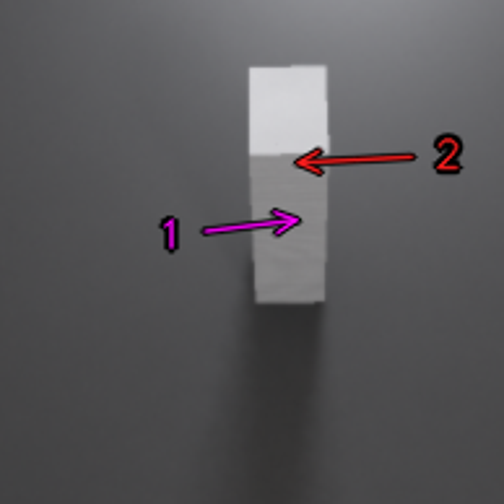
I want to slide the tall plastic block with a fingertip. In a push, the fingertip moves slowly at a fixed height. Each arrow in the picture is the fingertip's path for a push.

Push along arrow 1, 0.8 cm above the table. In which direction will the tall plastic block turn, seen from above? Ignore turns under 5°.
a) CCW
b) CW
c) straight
b
